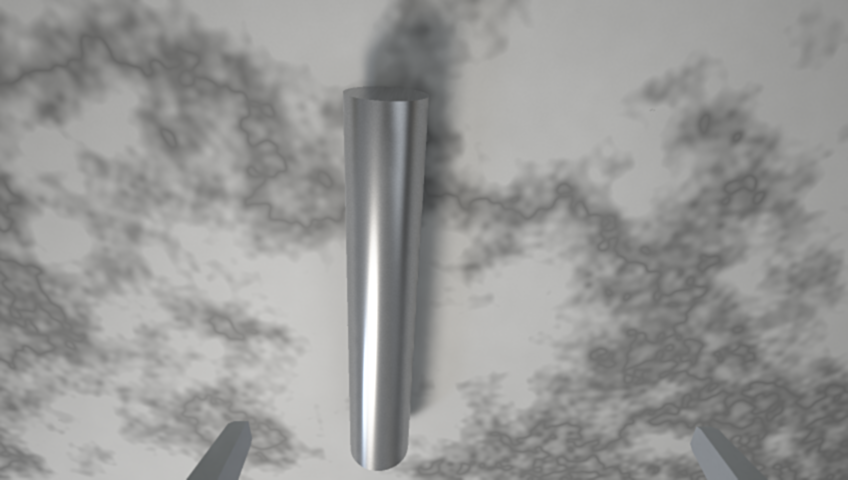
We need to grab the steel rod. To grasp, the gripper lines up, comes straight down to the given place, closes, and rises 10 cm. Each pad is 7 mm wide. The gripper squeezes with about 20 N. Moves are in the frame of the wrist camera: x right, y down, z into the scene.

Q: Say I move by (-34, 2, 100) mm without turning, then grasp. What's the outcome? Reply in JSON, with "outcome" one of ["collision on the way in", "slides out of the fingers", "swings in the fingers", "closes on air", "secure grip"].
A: {"outcome": "slides out of the fingers"}

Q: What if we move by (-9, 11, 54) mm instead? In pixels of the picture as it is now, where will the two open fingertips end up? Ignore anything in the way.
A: (283, 396) and (571, 399)

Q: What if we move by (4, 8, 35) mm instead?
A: (308, 407) and (637, 411)

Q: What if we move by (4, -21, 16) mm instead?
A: (289, 321) and (672, 326)

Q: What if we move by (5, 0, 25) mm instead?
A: (304, 391) and (658, 395)
